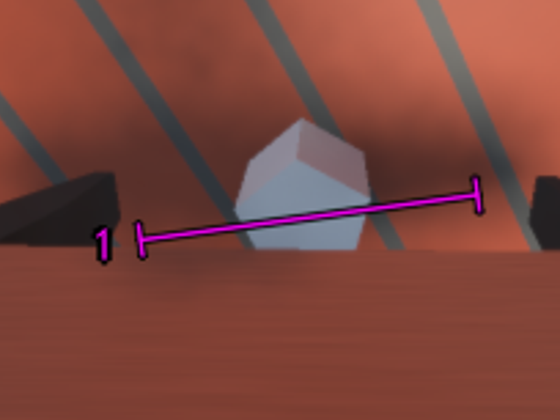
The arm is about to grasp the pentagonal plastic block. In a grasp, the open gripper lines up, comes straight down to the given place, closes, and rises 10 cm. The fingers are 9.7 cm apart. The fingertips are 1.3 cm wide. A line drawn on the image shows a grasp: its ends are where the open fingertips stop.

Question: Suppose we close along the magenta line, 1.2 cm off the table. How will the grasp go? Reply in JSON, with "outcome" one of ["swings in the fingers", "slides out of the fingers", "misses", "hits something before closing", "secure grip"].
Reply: {"outcome": "secure grip"}
